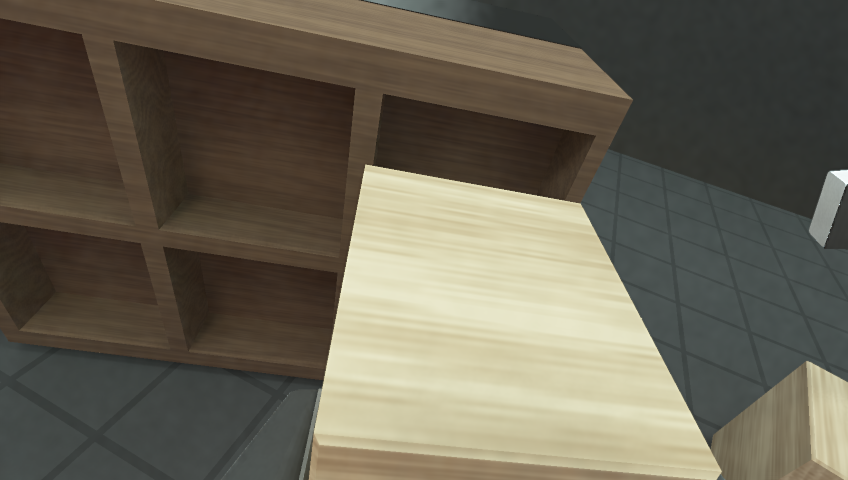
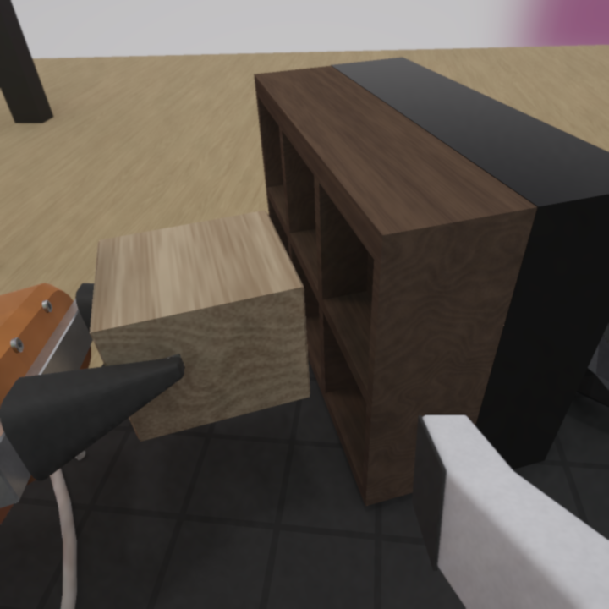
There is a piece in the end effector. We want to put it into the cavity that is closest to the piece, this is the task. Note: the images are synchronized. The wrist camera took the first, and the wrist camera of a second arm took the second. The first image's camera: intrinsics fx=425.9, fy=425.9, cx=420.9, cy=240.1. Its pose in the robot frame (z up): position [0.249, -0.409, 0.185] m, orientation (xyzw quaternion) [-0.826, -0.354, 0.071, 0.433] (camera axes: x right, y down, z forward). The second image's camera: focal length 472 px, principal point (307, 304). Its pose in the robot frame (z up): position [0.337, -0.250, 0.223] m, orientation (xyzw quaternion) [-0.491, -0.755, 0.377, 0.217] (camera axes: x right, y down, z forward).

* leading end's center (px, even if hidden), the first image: (448, 263)
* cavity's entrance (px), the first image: (464, 205)
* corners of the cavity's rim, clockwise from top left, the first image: (382, 93), (596, 135), (523, 286), (359, 260)
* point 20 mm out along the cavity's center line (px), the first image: (469, 245)
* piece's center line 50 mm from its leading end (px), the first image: (463, 435)
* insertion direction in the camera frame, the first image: [0.02, -0.62, 0.78]
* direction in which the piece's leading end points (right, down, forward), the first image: [-0.01, -0.63, 0.78]
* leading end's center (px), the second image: (288, 301)
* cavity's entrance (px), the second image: (342, 284)
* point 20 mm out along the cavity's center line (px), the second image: (293, 294)
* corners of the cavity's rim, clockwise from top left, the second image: (318, 182), (374, 259), (367, 391), (322, 299)
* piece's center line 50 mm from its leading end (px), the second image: (162, 329)
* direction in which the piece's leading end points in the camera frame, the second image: [0.96, -0.21, 0.19]
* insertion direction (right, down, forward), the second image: [0.96, -0.20, 0.18]
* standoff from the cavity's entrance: 21 mm
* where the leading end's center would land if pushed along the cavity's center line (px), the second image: (339, 291)
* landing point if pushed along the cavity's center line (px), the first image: (446, 219)
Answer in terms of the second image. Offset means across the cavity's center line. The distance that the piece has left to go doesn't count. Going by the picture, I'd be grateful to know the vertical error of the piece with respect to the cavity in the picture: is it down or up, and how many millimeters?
Down, 3 mm
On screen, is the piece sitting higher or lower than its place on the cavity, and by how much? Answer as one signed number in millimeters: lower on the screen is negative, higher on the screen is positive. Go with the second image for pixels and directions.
-3 mm
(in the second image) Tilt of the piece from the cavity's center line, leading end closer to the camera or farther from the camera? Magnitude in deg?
farther, 0.9°
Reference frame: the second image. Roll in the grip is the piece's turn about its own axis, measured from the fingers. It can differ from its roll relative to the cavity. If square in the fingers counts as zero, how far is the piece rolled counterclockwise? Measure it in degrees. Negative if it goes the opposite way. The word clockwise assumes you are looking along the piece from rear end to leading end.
-16.3
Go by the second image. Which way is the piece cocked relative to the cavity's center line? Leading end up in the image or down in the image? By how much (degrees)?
up, 1.1°
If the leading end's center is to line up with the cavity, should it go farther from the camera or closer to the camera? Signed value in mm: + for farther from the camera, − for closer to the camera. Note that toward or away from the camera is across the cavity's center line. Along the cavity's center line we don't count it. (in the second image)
-7
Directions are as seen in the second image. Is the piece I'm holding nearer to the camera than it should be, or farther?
It's farther than it should be.
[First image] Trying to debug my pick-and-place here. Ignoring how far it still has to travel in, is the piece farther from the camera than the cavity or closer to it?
Farther
